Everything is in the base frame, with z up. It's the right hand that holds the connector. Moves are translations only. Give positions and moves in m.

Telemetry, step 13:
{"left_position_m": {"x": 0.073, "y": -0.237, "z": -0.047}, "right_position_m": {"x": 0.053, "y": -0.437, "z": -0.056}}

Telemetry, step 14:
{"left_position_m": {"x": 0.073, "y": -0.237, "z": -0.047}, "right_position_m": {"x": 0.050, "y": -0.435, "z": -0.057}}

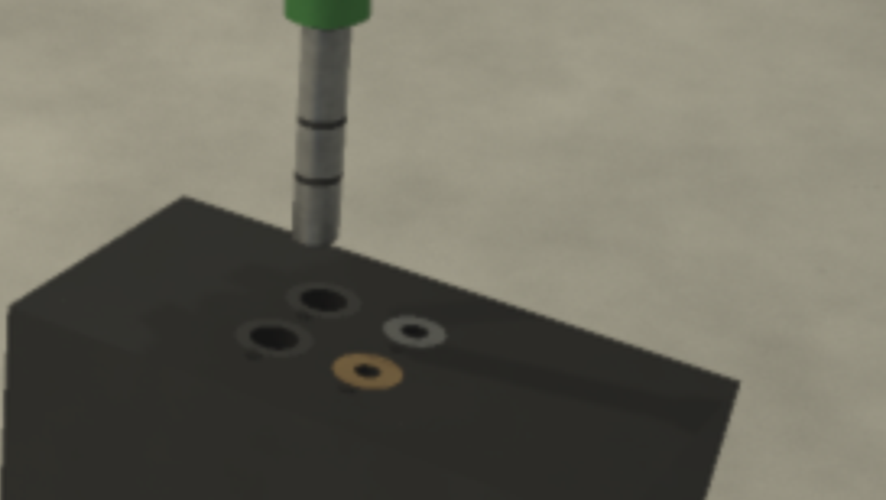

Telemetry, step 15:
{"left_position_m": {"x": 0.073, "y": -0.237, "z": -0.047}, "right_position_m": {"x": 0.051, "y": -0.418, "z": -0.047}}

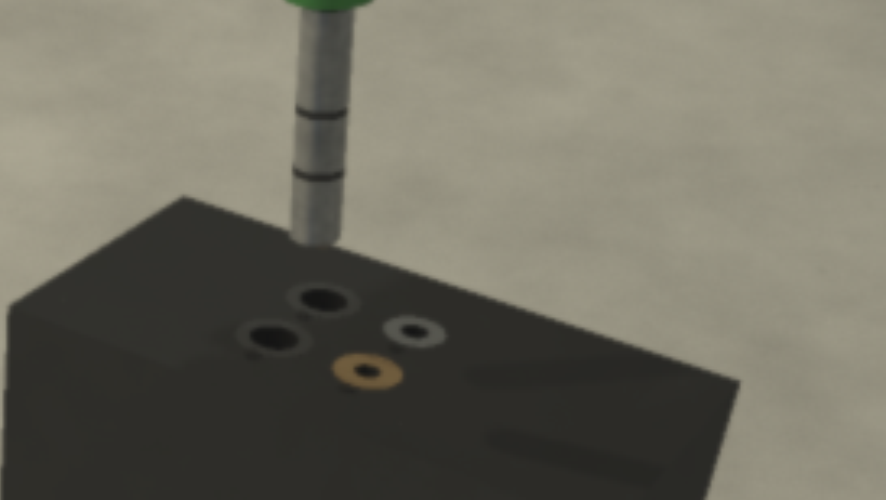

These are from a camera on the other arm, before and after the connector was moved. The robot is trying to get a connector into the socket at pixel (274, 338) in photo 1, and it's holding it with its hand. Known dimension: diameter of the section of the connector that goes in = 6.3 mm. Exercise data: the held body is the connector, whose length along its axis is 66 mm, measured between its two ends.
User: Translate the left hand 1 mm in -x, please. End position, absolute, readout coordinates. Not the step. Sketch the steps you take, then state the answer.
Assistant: Now at {"x": 0.073, "y": -0.237, "z": -0.047}
Move by {"x": -0.001, "y": 0.000, "z": 0.000}
x: 0.073 - 0.001 = 0.072
y: -0.237 + 0.000 = -0.237
z: -0.047 + 0.000 = -0.047
Answer: {"x": 0.072, "y": -0.237, "z": -0.047}
